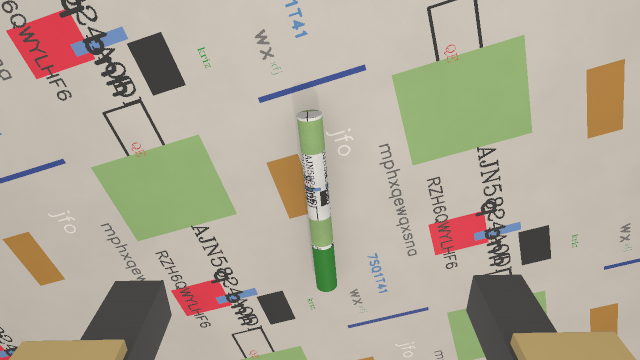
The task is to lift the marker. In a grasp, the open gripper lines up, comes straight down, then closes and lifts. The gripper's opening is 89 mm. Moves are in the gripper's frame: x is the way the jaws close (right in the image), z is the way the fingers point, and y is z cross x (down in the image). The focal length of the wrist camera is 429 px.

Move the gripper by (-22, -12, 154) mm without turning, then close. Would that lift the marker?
No.

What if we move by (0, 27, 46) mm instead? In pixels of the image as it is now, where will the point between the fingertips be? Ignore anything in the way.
(318, 263)

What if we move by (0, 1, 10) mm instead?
(318, 274)

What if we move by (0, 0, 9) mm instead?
(318, 273)

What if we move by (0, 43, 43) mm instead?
(319, 298)

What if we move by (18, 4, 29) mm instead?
(367, 243)

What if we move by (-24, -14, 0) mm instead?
(231, 257)
